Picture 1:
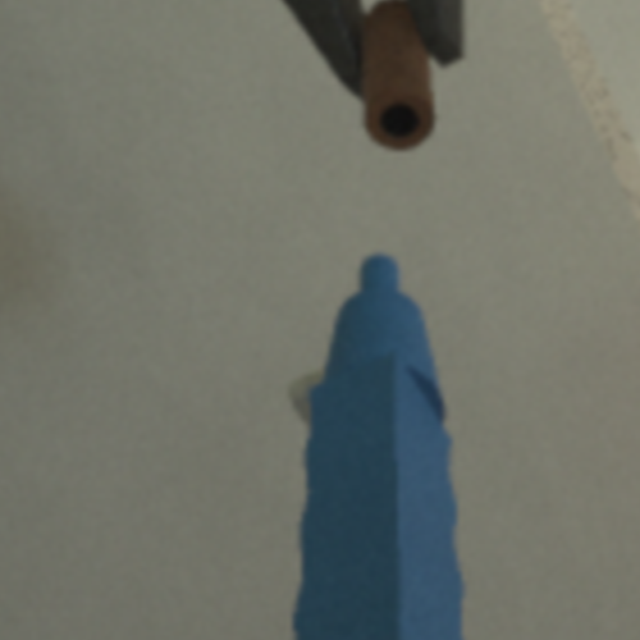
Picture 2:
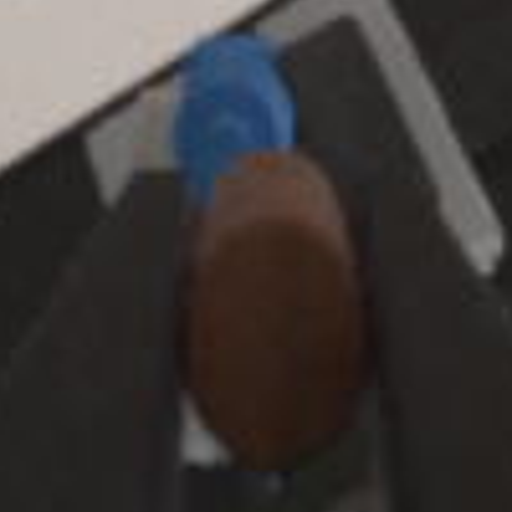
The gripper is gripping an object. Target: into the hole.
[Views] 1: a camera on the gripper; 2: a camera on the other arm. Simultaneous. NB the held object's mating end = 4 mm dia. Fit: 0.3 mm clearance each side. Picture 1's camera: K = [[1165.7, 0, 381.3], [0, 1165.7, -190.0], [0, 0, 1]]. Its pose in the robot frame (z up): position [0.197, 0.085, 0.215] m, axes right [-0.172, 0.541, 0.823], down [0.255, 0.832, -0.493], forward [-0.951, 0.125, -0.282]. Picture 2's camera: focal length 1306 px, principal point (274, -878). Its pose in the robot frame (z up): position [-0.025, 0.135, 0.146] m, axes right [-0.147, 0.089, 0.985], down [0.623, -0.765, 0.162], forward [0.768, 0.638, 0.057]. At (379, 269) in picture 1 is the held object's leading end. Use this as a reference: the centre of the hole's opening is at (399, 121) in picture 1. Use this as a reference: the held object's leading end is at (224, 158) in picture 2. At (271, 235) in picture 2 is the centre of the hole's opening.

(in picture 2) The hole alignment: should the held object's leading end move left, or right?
Right
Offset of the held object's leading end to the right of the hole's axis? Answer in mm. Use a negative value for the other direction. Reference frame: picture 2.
-3.4
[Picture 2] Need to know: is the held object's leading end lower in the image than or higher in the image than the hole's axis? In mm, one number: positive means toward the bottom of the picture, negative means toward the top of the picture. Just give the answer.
-1.2
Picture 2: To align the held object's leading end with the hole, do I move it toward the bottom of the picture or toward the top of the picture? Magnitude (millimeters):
1.2 mm down
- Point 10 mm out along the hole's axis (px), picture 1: (401, 172)
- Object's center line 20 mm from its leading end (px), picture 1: (380, 433)
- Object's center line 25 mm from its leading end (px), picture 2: (231, 118)
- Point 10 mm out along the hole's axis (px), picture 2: (271, 206)
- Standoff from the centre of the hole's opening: 22.3 mm
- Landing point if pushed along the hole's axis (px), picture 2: (215, 210)
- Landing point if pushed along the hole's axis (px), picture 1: (378, 140)
